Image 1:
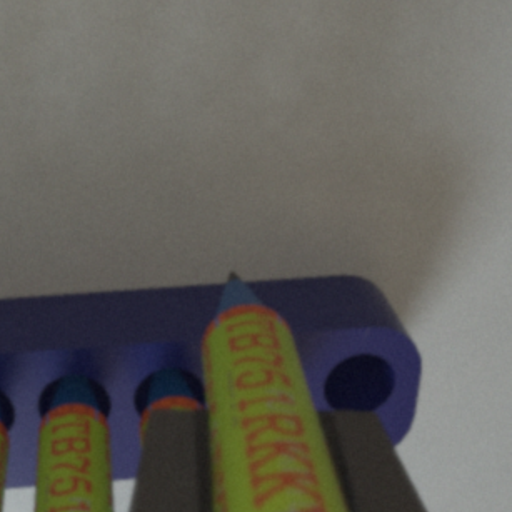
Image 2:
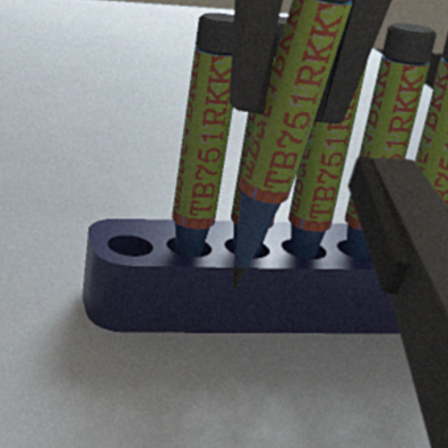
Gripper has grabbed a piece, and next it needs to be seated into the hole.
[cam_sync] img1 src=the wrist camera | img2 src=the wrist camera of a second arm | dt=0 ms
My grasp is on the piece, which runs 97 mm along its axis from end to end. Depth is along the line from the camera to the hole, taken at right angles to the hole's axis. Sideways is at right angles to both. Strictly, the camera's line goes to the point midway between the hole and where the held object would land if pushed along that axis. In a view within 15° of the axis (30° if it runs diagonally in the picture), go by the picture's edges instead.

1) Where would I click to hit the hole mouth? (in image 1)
(359, 385)

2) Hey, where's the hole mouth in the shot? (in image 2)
(130, 245)

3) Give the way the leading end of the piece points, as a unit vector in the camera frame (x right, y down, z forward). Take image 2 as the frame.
[-0.16, 0.87, 0.47]

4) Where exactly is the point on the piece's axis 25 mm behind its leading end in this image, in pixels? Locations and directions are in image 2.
(256, 213)

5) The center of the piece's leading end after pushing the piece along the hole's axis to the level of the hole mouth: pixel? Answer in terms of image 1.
(231, 272)

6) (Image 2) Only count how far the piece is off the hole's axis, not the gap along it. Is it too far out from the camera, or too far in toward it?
Too far in toward the camera, 18.2 mm.

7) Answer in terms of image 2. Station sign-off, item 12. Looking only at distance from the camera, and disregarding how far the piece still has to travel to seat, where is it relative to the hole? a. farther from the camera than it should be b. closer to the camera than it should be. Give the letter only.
b

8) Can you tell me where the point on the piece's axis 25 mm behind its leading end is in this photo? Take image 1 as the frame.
(243, 328)

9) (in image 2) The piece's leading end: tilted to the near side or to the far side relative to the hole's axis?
far side

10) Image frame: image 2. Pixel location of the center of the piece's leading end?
(234, 286)

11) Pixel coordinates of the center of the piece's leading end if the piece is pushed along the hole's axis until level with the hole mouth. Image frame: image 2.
(233, 290)

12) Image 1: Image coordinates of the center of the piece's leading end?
(232, 274)

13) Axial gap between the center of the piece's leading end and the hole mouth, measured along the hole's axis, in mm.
1.1 mm

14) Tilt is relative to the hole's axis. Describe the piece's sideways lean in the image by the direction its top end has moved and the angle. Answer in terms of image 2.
Right, 6°

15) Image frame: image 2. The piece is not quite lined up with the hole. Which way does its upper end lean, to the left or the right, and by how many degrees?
To the right, 6°

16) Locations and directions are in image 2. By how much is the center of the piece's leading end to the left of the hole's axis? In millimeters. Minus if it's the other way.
-32.7

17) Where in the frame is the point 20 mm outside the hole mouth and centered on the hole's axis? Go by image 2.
(136, 187)

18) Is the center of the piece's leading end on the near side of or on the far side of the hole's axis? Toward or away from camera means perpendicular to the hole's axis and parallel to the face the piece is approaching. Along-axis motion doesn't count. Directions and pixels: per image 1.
near side

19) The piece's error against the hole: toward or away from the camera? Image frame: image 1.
Toward
